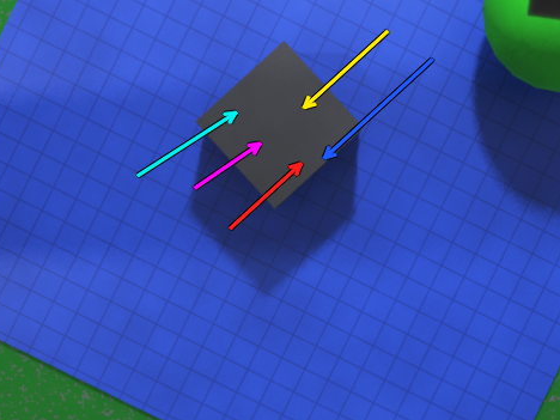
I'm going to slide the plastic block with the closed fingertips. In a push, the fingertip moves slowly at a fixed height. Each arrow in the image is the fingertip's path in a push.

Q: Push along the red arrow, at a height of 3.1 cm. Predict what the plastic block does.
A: It slides, and turns counterclockwise by about 30° (seen from above).
